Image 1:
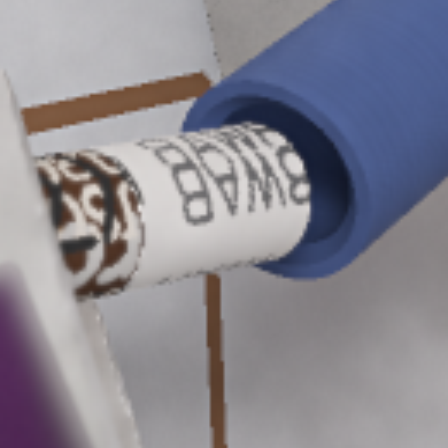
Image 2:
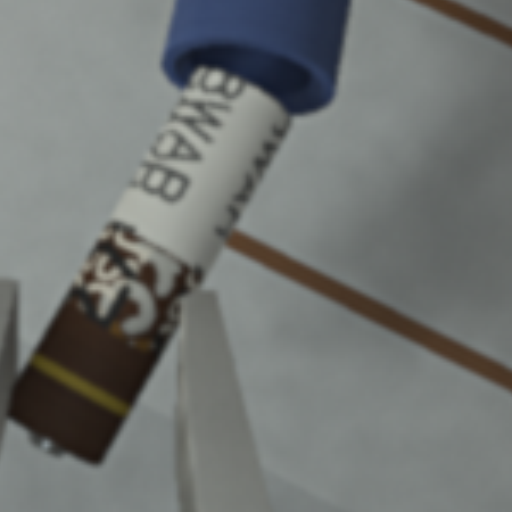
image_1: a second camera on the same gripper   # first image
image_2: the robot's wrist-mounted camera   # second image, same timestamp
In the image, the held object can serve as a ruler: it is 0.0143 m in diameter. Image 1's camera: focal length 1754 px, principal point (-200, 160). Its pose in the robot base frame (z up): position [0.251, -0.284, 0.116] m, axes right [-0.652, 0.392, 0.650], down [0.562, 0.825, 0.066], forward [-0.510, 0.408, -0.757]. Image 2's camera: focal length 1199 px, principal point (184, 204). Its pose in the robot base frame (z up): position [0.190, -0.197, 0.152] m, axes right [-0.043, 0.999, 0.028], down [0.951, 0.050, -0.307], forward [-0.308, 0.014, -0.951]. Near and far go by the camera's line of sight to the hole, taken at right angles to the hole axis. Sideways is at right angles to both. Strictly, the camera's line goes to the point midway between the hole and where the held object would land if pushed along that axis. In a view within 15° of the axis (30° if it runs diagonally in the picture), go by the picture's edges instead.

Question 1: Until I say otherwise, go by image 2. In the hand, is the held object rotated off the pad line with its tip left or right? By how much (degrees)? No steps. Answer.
26° right
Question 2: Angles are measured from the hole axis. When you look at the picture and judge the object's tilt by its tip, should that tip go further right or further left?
The tip should go further left.
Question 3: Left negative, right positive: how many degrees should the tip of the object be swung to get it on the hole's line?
-18°
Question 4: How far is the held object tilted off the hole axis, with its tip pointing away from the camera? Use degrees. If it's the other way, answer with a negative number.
-8
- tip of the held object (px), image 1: (258, 191)
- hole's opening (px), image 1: (271, 181)
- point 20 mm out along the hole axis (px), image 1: (158, 271)
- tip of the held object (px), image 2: (244, 96)
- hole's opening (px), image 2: (247, 80)
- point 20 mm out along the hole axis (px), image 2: (218, 224)
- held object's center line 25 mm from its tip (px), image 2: (149, 263)
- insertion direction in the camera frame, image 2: [0.20, -0.93, 0.31]
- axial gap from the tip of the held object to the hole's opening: 2.3 mm
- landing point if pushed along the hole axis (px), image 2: (248, 80)
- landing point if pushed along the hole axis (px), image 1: (270, 182)
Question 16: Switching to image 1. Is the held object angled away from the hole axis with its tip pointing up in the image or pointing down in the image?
down
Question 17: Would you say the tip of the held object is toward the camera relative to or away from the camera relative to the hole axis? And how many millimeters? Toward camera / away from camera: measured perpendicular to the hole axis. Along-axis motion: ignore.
0.1 mm away
